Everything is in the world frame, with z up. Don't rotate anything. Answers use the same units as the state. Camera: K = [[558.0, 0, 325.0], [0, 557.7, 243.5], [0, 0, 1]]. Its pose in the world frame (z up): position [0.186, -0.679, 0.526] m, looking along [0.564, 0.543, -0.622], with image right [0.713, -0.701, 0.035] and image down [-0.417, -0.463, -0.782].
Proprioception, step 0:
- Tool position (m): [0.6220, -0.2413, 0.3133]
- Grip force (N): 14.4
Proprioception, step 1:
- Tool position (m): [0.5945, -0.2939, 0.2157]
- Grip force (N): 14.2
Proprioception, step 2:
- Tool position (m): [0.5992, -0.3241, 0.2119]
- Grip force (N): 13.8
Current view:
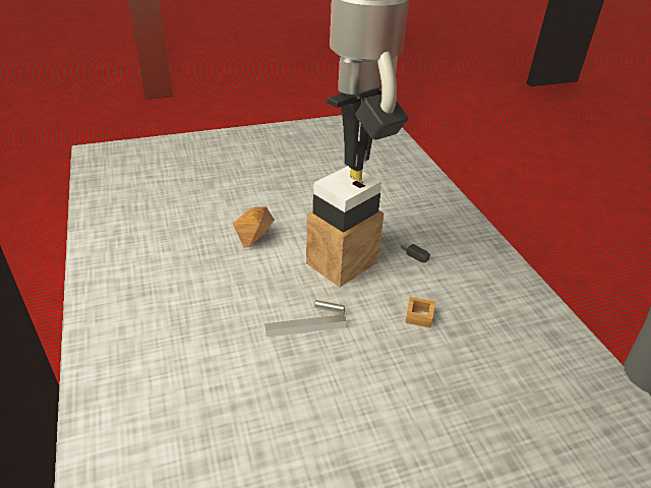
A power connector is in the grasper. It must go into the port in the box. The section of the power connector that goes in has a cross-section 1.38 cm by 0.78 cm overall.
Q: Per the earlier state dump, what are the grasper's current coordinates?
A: [0.5992, -0.3241, 0.2119]
